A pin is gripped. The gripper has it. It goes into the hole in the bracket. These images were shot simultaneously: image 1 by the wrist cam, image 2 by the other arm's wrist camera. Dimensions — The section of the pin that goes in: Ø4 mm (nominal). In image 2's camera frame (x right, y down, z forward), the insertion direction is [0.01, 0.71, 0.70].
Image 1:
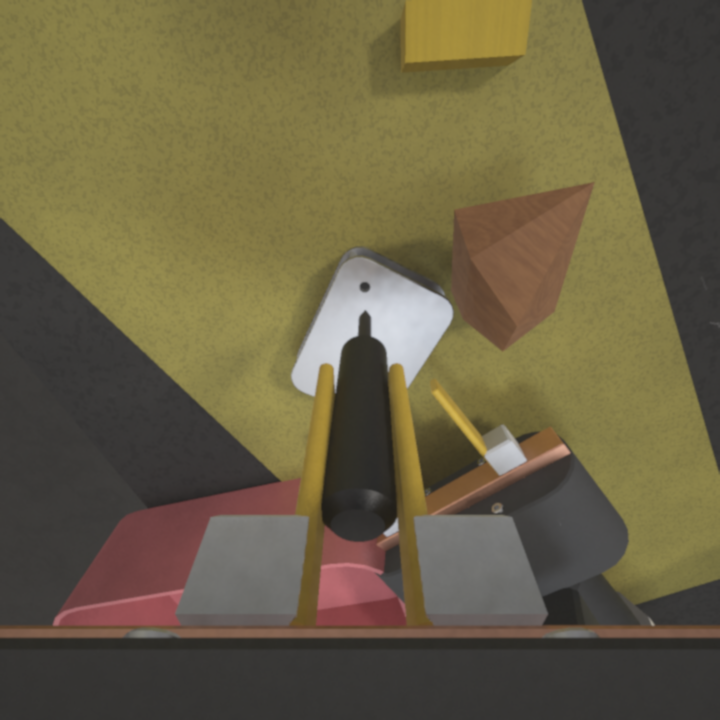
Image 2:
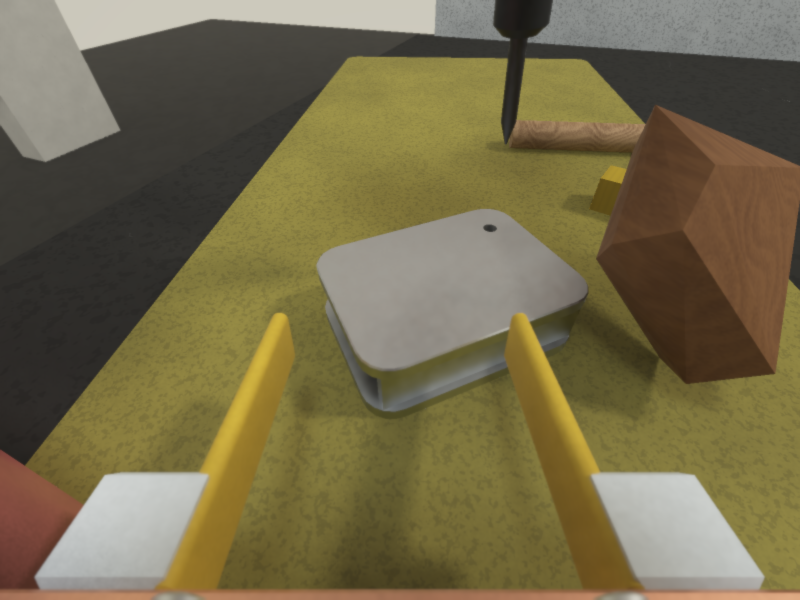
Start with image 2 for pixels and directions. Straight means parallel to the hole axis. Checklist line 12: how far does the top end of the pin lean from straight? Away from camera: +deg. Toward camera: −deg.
-3°
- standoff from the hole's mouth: 27.1 mm
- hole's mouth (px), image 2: (489, 228)
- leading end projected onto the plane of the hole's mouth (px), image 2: (490, 227)
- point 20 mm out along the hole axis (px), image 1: (365, 304)
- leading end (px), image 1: (365, 310)
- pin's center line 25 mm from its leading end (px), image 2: (519, 36)
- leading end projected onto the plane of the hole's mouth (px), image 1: (364, 285)
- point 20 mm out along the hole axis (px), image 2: (500, 169)
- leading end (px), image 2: (505, 143)
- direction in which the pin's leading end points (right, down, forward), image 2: [0.08, 0.68, 0.73]
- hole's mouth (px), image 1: (364, 287)
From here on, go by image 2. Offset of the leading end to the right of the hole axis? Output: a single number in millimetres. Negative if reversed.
+0.2
